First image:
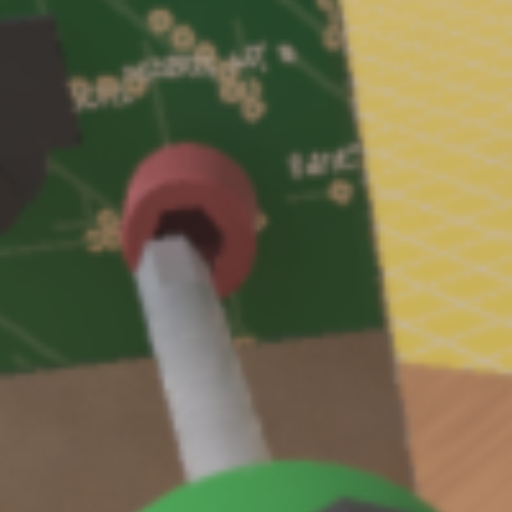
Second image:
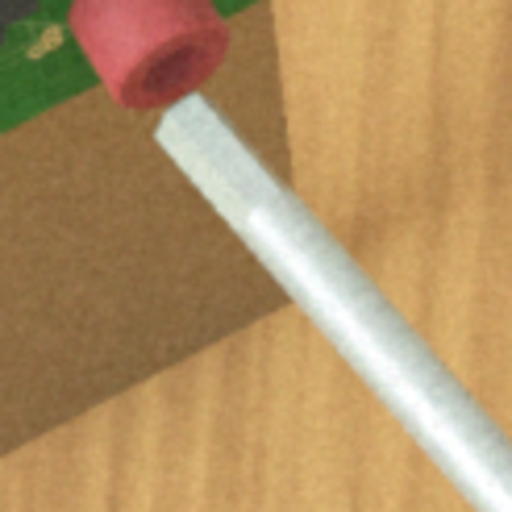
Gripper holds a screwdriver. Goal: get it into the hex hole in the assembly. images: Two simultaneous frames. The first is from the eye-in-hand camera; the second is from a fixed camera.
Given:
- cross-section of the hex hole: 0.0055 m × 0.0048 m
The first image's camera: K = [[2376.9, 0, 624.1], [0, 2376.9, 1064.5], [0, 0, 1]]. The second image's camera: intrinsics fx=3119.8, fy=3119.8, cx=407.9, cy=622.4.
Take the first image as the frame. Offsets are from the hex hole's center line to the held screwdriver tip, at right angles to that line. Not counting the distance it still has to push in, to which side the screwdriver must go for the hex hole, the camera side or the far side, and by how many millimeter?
To the camera side, 1 mm.
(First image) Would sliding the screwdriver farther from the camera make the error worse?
Yes
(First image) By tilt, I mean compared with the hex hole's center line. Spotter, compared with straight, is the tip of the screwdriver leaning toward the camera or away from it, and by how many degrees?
Away from the camera, 3°
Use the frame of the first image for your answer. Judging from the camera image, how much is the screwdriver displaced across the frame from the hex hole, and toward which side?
1 mm toward the left
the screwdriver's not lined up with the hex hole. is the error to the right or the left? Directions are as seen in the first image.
to the left
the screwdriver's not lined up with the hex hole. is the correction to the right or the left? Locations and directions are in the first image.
to the right
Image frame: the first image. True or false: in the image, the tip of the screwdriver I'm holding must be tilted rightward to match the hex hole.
True
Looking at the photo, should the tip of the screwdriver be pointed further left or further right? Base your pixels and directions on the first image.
It should be pointed further right.
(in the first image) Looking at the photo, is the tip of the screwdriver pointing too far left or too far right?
It's pointing too far left.
